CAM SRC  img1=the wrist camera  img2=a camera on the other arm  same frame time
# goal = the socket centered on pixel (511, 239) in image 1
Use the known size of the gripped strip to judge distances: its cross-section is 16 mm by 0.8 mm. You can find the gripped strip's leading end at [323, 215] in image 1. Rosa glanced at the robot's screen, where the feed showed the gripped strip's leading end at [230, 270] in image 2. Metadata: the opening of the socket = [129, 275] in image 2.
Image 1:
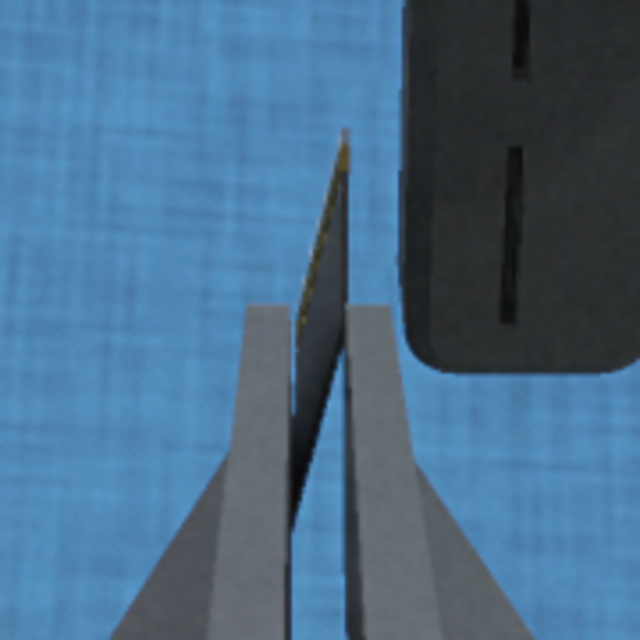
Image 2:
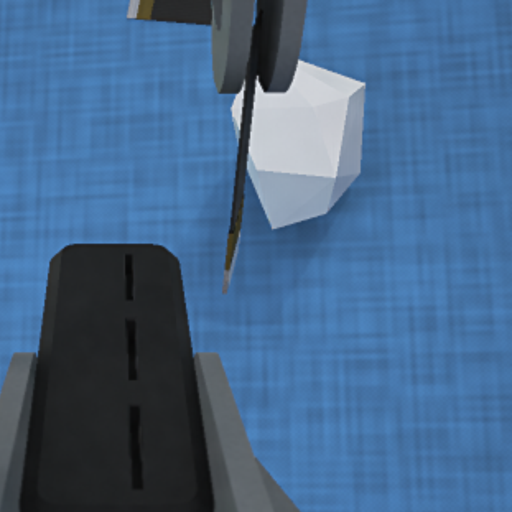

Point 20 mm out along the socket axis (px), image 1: [535, 341]
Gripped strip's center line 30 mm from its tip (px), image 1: [317, 379]
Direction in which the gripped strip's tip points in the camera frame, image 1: [0.00, -0.47, 0.88]
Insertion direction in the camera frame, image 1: [-0.02, -0.47, 0.88]
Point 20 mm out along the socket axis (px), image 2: [131, 157]
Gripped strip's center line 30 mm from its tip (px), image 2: [251, 79]
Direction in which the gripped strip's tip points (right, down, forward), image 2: [-0.02, 0.81, 0.58]
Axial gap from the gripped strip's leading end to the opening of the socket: 2.5 mm
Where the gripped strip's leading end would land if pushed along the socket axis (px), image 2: [229, 284]
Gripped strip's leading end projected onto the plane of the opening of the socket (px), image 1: [323, 204]
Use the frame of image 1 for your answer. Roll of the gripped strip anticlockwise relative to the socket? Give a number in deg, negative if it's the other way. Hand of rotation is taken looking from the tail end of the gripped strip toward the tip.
-13
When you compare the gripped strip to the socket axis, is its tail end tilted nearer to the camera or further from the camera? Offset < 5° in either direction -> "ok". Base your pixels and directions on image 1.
ok
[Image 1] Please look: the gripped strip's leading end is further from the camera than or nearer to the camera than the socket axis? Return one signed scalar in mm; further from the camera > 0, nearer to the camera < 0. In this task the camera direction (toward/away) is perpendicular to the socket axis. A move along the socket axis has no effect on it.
-5.4
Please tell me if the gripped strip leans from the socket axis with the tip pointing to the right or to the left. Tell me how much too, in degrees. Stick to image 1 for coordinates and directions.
Right, 1°
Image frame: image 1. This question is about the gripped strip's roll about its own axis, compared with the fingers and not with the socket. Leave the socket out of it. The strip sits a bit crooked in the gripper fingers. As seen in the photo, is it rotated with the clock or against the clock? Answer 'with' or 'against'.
with
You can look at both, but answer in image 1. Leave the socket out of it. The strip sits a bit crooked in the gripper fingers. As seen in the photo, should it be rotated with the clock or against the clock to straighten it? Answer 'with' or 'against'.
against
